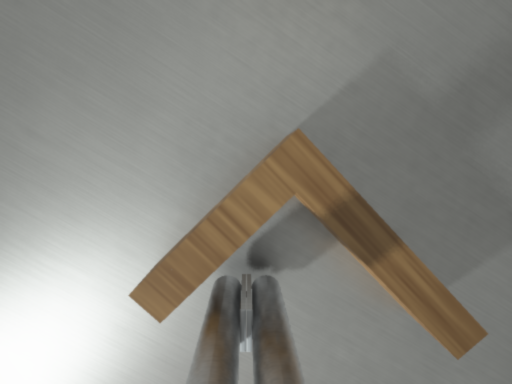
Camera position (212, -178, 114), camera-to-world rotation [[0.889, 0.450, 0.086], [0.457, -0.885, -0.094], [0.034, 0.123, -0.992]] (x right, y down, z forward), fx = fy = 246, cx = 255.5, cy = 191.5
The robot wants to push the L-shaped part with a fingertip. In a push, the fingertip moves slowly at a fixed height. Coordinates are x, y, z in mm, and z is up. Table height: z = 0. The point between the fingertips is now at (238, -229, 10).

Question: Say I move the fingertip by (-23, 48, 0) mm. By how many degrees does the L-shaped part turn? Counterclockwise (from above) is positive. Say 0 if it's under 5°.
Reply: -32

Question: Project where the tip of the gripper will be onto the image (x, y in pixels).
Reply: (249, 170)

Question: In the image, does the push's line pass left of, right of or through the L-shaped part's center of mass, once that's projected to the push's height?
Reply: Left of it
